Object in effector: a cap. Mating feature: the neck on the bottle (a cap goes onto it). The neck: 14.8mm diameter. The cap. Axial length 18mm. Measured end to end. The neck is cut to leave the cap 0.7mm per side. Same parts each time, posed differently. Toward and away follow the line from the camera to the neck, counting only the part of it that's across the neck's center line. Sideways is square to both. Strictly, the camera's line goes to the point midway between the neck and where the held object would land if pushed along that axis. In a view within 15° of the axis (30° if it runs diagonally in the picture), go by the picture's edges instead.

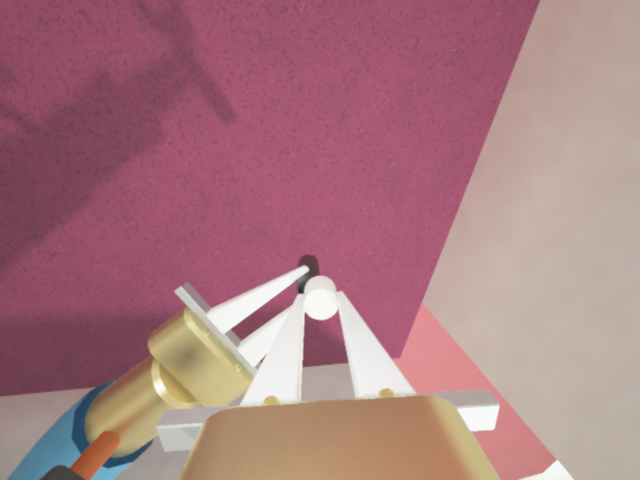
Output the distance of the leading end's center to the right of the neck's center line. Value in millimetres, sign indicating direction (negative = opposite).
8.4
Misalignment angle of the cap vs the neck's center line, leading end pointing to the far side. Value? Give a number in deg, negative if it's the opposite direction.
-6
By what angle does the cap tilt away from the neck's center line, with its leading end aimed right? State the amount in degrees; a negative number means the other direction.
0
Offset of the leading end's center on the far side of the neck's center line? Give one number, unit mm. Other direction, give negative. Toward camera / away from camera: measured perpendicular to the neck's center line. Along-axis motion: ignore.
-0.5
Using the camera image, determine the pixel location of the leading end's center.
(320, 289)
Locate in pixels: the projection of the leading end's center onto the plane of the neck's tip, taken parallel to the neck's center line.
(320, 288)
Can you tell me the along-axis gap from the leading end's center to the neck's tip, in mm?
2.0 mm

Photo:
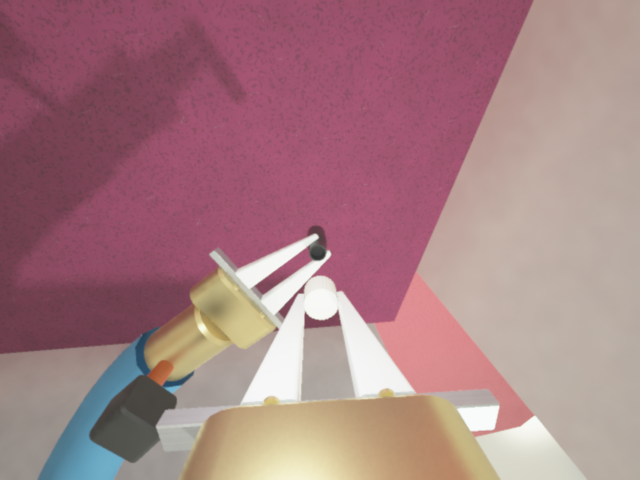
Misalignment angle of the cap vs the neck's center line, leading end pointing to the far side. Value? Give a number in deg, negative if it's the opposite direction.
0
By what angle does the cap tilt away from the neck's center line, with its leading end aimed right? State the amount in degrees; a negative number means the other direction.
0
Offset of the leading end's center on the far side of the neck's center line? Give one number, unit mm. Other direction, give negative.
10.0
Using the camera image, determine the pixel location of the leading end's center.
(320, 289)
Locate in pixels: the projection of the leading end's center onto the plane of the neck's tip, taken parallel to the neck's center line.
(318, 264)
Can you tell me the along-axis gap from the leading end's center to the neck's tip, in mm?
44.1 mm

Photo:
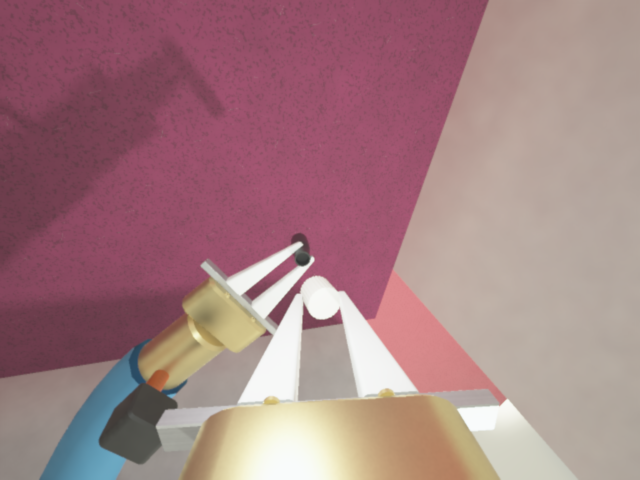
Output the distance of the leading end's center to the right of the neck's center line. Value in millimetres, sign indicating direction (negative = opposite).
4.5
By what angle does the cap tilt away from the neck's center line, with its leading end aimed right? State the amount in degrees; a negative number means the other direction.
-11
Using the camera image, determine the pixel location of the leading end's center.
(315, 290)
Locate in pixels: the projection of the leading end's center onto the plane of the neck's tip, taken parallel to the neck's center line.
(307, 258)
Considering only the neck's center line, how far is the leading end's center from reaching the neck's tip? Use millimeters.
Can't tell exactly from this far: about 57 to 80 mm. A closer look would settle it.

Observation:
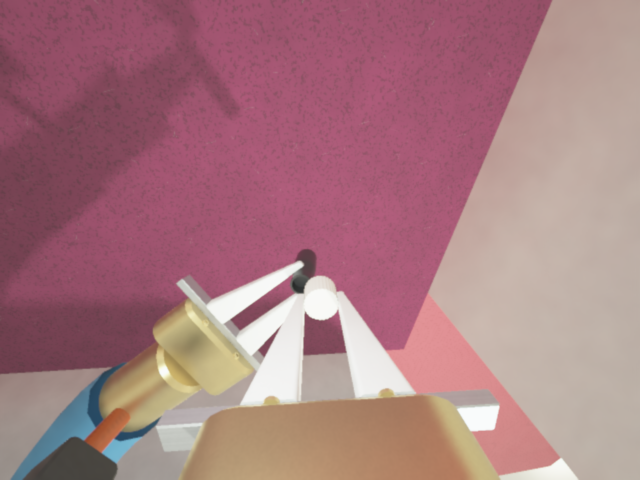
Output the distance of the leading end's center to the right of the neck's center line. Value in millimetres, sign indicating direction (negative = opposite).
13.3
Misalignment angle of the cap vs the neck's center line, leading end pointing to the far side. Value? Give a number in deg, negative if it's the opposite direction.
-3
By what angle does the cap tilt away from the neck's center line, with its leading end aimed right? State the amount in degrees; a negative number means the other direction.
-3
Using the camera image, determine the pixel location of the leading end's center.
(320, 289)
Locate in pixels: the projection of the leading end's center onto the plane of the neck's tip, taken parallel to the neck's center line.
(320, 285)
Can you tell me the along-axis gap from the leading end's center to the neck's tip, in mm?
7.7 mm

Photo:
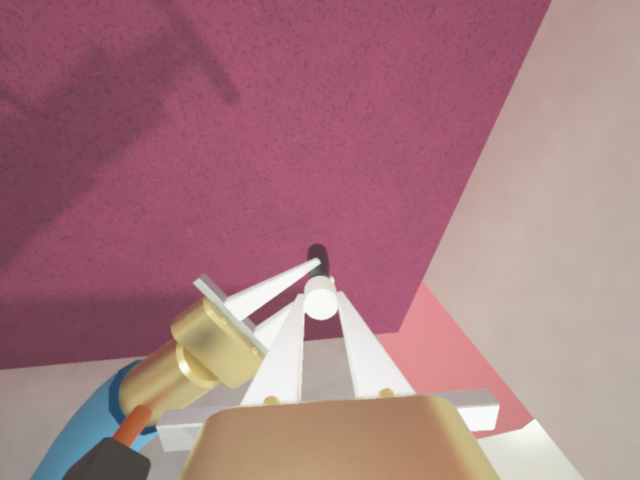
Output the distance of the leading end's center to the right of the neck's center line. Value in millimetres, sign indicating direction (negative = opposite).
0.0
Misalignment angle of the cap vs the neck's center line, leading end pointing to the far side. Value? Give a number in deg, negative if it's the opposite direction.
0
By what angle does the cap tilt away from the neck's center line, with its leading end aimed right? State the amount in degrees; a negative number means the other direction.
0
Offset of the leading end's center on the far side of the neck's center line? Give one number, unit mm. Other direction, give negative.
0.0
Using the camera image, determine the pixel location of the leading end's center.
(320, 289)
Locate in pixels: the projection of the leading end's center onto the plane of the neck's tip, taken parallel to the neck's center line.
(319, 282)
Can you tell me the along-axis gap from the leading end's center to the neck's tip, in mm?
11.3 mm

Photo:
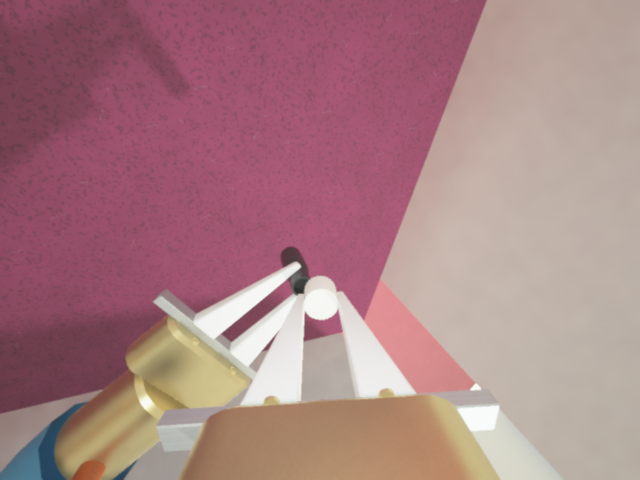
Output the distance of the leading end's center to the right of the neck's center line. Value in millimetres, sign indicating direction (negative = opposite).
9.7
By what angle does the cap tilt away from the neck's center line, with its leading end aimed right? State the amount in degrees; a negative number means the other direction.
11
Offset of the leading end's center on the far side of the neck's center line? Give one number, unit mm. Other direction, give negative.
4.9
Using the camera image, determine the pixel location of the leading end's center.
(320, 289)
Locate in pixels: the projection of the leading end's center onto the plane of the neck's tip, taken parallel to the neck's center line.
(318, 286)
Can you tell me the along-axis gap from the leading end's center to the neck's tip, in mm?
4.7 mm

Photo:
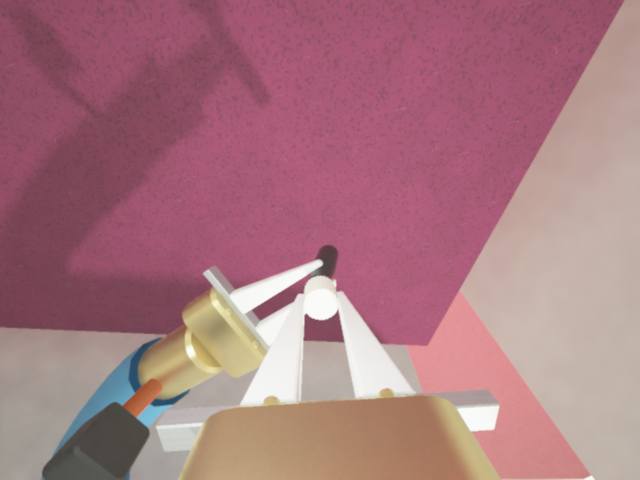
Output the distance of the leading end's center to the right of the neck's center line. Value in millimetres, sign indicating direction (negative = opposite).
2.2
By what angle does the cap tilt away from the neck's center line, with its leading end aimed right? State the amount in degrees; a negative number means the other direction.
-10
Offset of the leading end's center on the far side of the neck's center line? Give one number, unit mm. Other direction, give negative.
-0.7
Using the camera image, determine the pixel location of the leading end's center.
(320, 289)
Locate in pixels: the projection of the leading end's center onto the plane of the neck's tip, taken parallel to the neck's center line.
(321, 284)
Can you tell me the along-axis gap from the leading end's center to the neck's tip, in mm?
7.9 mm
